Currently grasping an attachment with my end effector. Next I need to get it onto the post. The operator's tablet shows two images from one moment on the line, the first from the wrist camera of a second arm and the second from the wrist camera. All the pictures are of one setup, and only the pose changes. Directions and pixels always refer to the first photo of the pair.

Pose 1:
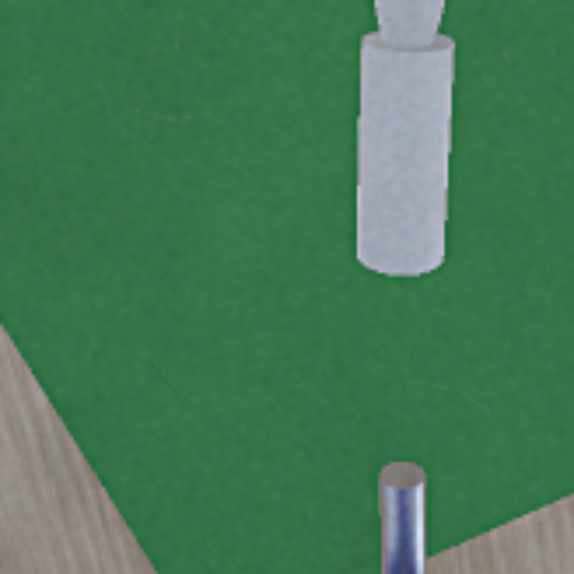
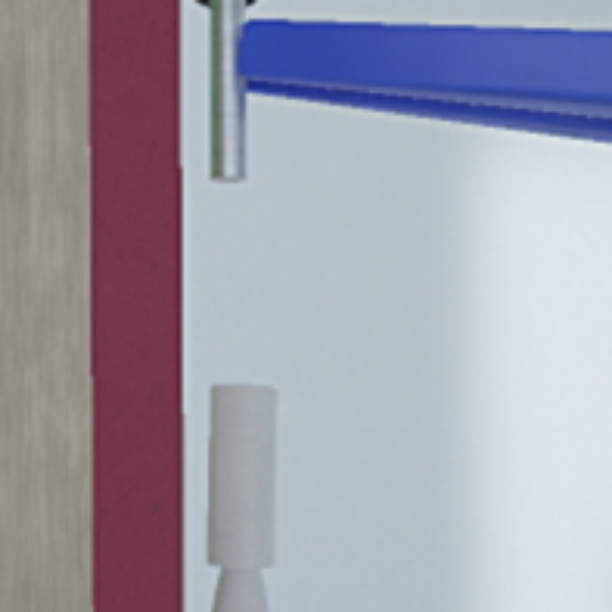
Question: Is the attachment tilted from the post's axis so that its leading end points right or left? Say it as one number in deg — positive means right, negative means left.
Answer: -3
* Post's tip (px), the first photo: [402, 475]
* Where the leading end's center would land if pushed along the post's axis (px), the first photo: [402, 484]

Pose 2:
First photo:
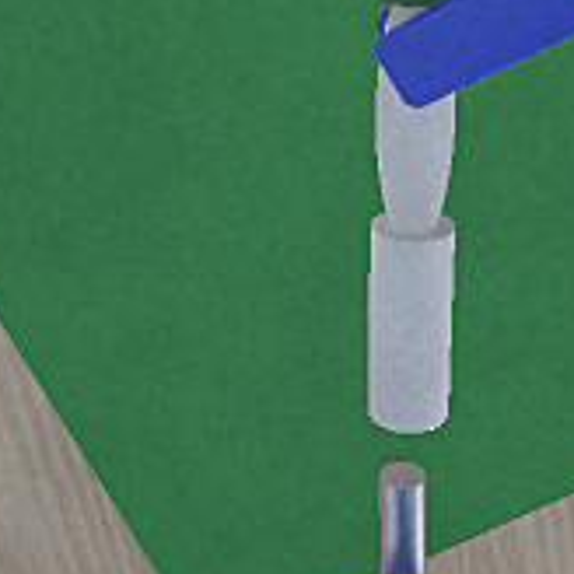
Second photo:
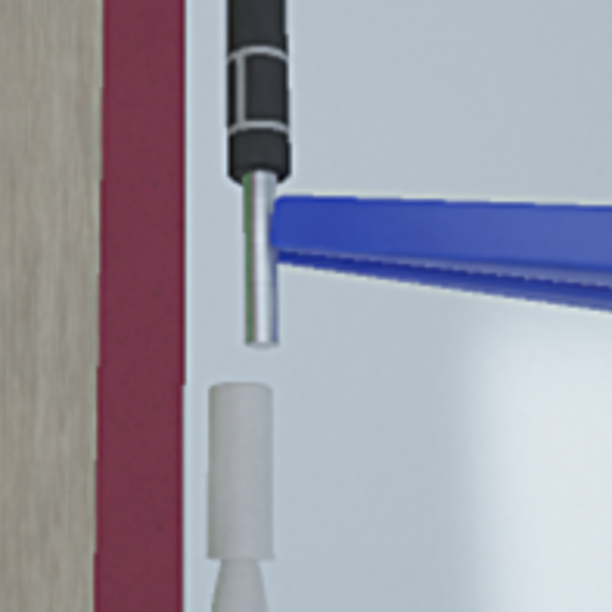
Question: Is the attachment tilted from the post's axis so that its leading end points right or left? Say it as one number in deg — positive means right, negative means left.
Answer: -2
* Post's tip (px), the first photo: [402, 475]
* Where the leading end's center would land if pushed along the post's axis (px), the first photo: [408, 458]

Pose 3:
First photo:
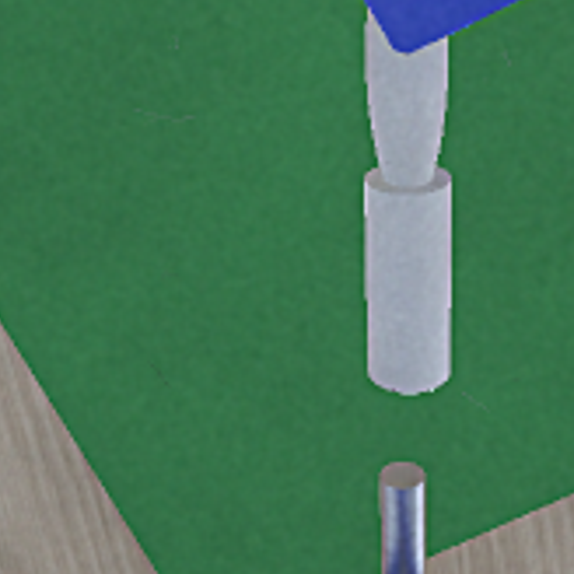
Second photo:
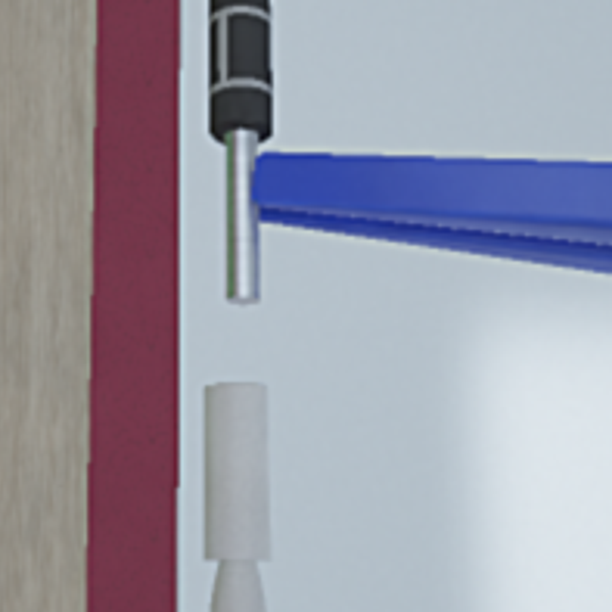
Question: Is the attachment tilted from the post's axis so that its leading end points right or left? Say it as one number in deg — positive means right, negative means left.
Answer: 0
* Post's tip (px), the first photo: [402, 475]
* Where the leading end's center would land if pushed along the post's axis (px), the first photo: [409, 468]

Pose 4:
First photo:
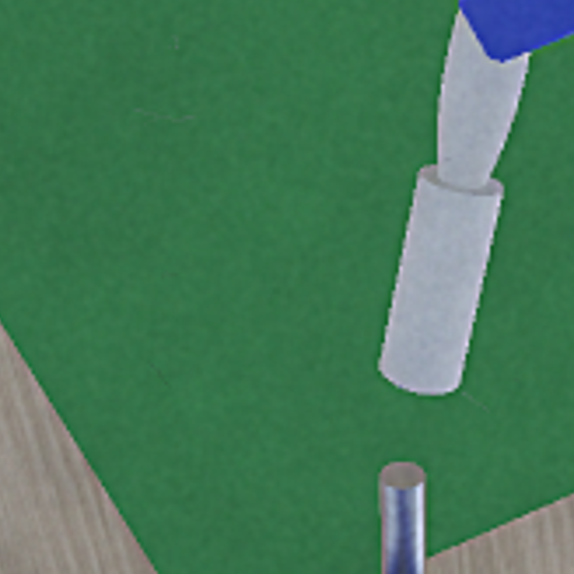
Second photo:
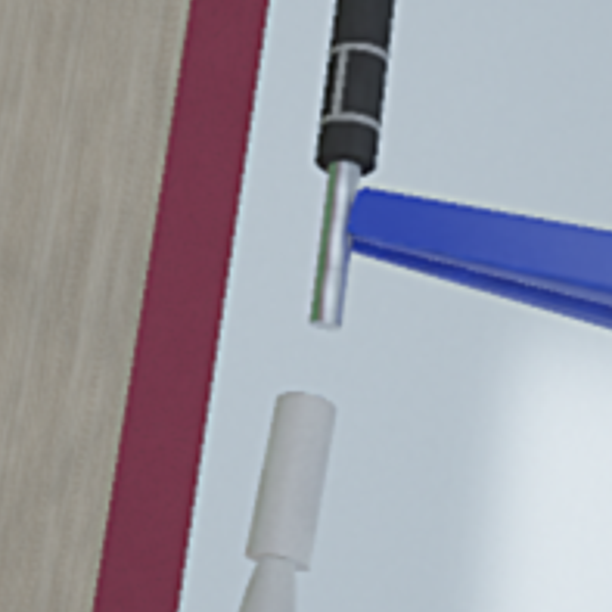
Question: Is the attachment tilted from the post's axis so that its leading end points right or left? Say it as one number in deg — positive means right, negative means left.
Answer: -11
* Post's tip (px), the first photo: [402, 475]
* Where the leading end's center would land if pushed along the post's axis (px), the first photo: [419, 467]

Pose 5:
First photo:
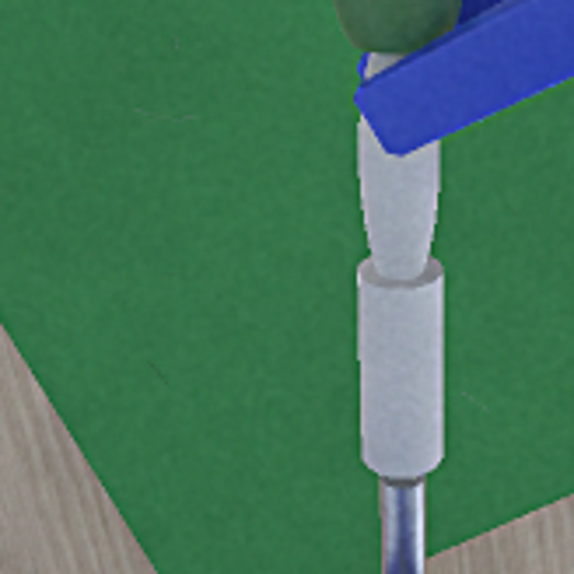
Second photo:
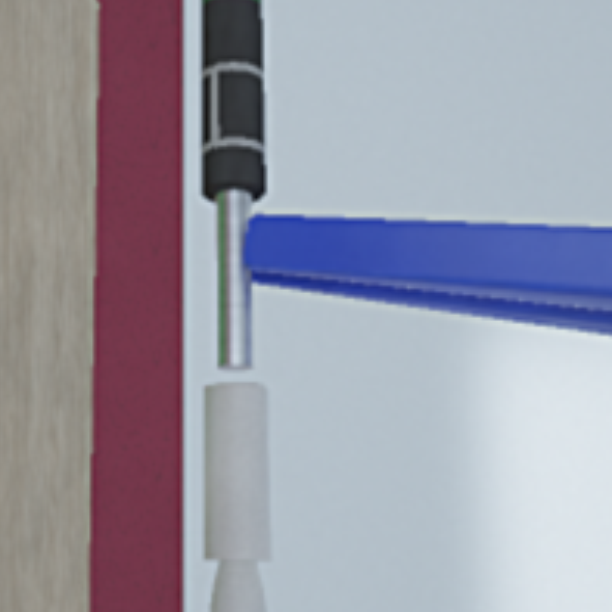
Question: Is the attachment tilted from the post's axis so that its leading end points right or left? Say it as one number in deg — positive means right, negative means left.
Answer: 0
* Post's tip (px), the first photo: [402, 475]
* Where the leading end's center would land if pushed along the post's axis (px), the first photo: [402, 475]
